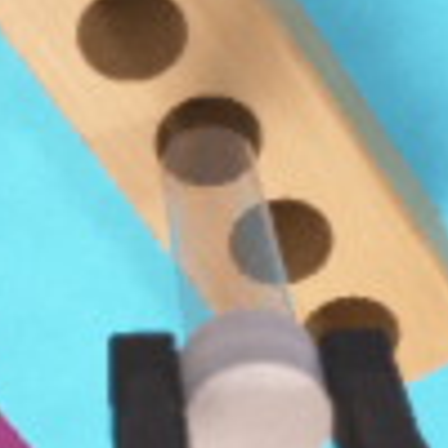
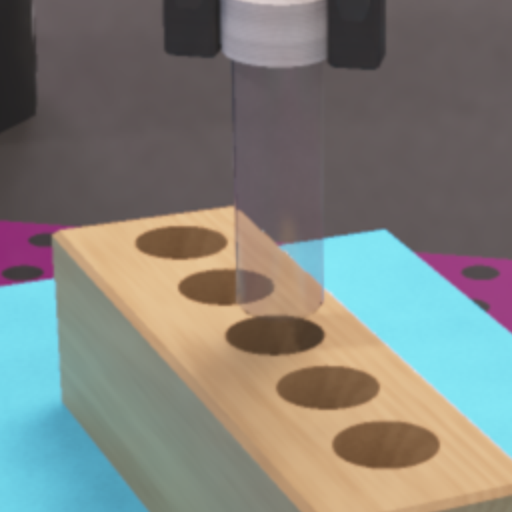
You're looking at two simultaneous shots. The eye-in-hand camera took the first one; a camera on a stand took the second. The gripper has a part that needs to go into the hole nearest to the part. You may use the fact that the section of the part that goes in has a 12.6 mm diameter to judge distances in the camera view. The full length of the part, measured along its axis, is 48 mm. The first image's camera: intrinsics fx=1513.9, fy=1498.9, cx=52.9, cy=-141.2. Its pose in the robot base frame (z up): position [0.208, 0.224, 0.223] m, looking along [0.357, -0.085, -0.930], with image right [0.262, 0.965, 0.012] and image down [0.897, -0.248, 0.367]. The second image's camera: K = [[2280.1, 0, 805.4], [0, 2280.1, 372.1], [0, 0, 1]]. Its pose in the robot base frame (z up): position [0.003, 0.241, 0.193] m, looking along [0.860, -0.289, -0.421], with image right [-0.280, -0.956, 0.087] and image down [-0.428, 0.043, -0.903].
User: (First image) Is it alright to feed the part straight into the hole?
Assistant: Not yet. Shift the part 1 mm right. Then guide it straight in.
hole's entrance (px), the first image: (208, 141)
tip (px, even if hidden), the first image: (207, 163)
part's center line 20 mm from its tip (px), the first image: (225, 254)
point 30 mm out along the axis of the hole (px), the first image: (236, 280)
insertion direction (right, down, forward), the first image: [-0.01, -0.37, 0.93]
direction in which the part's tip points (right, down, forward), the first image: [-0.01, -0.36, 0.93]
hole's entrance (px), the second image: (275, 334)
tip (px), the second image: (280, 305)
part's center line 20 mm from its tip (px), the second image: (278, 179)
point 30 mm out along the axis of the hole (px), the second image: (272, 145)
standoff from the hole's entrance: 5 mm
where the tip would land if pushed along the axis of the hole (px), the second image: (280, 333)
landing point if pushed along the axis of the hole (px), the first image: (203, 144)
